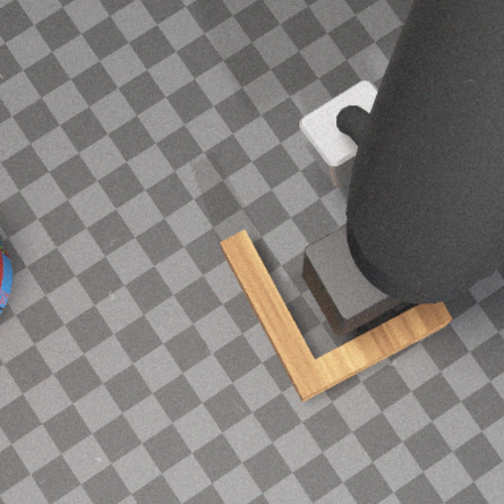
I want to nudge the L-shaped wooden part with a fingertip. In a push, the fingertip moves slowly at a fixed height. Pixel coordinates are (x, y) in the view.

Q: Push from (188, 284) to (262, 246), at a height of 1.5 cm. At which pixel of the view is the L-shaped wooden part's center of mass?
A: (321, 328)

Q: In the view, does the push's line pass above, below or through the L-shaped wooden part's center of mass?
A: Above it

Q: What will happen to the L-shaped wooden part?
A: It slides, and turns clockwise by about 20° (seen from above).
